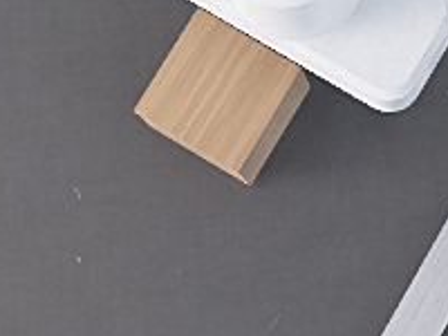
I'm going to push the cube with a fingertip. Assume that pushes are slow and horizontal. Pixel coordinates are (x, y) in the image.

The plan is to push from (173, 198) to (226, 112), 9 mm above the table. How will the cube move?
It slides along with almost no turn.
